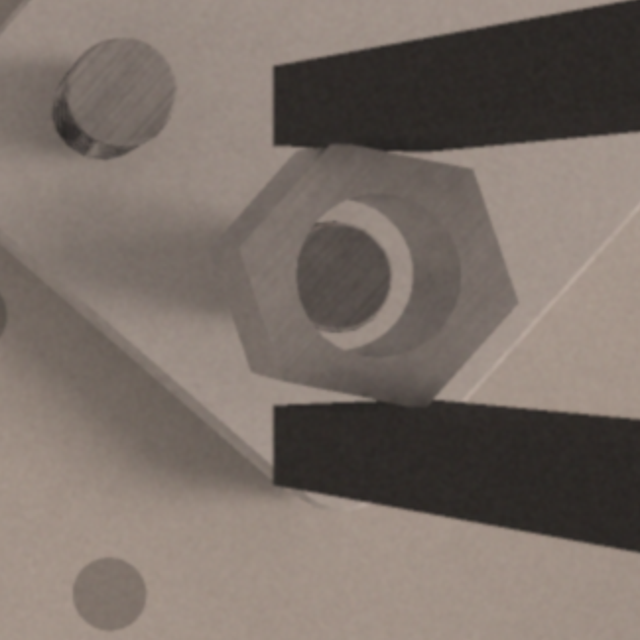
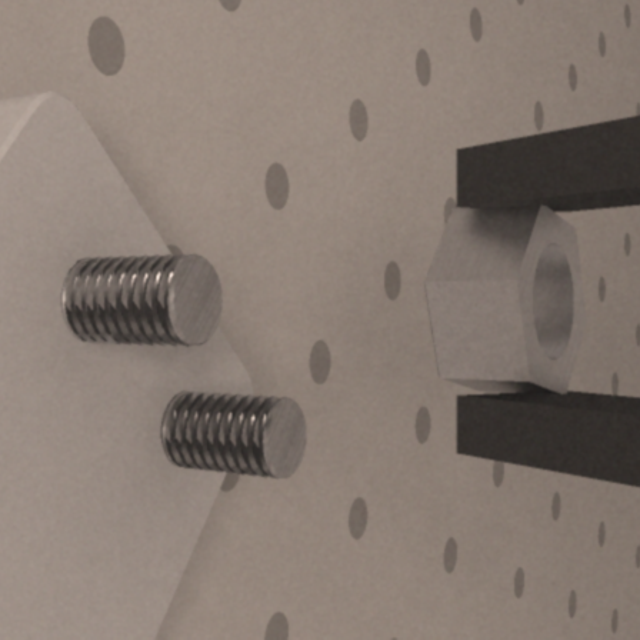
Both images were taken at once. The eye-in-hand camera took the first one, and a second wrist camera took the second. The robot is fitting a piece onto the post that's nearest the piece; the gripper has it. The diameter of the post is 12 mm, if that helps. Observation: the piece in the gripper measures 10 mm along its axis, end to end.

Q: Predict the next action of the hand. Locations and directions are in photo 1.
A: Swing the piece's tail end 2° left, pivoting on its leading end. Move the piece 8.7 mm right. Then push it straight on.
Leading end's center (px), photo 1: [336, 274]
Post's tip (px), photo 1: [337, 276]
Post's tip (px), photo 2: [198, 300]
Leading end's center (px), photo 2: [464, 302]
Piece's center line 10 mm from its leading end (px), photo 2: [552, 301]
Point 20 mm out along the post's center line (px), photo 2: [342, 300]
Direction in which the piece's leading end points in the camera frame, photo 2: [-0.76, 0.01, 0.65]
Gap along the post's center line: 31.0 mm
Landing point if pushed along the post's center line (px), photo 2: [236, 301]
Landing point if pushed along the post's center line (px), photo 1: [253, 274]
